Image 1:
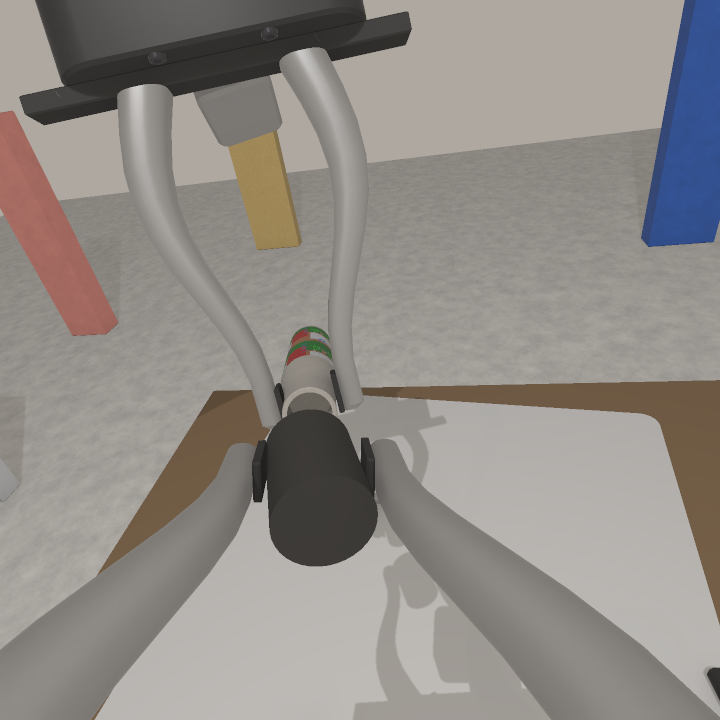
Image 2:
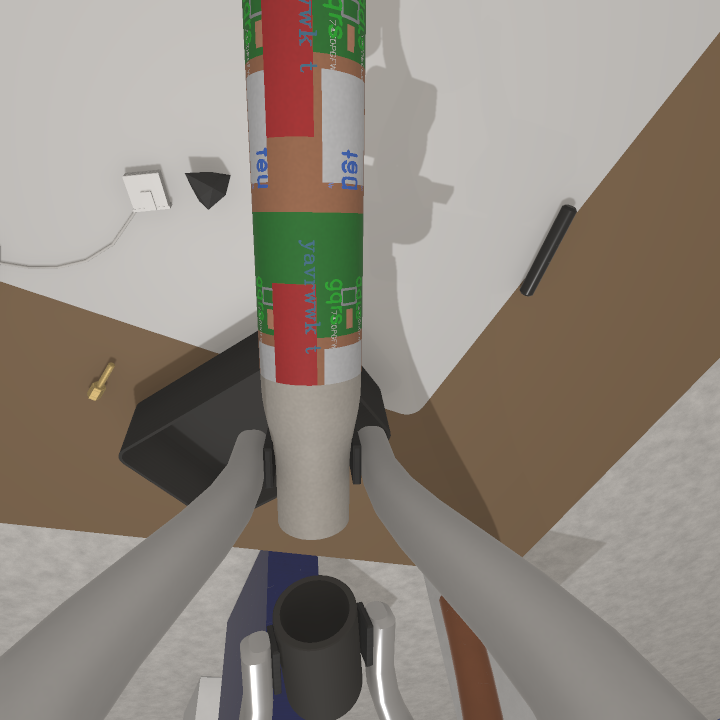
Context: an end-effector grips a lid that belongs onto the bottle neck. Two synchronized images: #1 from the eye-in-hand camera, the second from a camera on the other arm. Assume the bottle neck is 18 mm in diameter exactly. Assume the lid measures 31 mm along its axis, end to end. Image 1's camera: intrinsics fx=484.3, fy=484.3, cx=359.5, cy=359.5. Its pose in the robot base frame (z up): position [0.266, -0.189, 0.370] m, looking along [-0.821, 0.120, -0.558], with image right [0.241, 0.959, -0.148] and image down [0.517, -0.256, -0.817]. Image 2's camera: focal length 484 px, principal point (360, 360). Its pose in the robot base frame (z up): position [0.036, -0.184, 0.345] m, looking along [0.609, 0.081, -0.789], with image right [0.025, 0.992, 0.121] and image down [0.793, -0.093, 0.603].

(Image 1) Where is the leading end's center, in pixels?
(308, 447)
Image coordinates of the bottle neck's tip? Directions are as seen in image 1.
(309, 414)
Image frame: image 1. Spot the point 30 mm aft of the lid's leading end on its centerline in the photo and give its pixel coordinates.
(324, 518)
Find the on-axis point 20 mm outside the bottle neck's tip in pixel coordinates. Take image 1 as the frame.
(309, 436)
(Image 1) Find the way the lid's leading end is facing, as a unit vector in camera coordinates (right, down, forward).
[-0.21, -0.33, 0.92]
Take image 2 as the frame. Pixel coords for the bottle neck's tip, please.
(313, 518)
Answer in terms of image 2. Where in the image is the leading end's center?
(314, 609)
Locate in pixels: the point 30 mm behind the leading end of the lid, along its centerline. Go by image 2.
(324, 678)
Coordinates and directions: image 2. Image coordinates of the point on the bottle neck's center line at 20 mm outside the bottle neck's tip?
(315, 584)
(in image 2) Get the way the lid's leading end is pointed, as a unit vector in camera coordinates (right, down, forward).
[-0.05, -0.90, -0.43]
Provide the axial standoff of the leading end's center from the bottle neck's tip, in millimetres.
28.2 mm
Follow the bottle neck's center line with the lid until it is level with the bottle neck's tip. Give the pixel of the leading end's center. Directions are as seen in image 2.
(313, 518)
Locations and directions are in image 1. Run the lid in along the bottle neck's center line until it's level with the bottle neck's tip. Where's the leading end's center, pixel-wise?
(309, 414)
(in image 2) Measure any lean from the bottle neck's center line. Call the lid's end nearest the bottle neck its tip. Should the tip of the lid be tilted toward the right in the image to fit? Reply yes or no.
yes
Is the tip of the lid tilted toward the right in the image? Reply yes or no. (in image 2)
no
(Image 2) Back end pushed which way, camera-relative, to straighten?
Toward the camera.
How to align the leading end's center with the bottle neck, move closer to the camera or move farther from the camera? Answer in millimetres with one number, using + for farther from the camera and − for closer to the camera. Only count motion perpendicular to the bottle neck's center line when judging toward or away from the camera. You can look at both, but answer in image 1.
0.0
